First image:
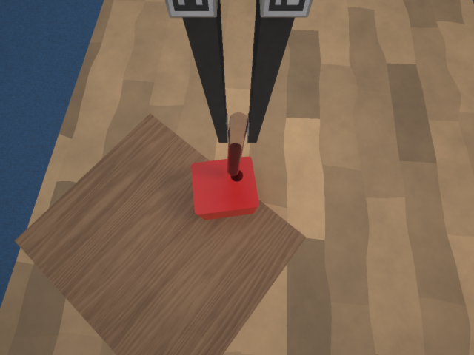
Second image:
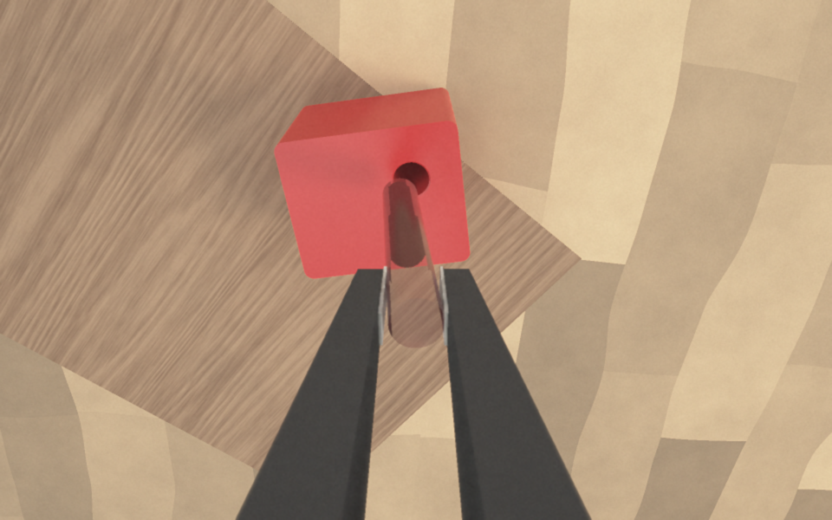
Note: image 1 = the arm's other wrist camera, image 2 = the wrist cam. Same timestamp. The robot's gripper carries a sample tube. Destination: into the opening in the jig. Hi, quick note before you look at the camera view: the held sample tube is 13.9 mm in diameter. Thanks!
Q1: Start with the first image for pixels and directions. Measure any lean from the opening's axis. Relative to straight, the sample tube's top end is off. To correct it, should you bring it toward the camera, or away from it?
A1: toward
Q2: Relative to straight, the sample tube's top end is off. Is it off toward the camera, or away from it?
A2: away
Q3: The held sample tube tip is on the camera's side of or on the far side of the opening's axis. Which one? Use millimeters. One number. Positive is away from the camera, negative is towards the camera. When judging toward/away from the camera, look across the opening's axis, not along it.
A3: 0.4
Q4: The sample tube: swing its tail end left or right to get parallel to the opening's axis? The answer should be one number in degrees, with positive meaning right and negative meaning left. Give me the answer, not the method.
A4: -4
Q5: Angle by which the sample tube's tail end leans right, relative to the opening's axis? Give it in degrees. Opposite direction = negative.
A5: 4
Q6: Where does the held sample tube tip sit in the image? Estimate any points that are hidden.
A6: (232, 170)
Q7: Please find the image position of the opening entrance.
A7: (236, 175)
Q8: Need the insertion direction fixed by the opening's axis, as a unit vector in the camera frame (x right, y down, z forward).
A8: [0.00, 0.28, 0.96]
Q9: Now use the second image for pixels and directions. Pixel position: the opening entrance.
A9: (411, 180)
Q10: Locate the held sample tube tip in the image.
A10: (399, 194)
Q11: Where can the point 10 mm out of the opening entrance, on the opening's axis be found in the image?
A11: (411, 188)
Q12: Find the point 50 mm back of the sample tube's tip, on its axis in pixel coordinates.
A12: (406, 243)
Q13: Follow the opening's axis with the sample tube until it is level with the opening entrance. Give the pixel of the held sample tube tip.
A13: (400, 179)
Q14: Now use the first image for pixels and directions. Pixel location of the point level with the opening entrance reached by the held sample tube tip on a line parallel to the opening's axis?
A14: (233, 175)
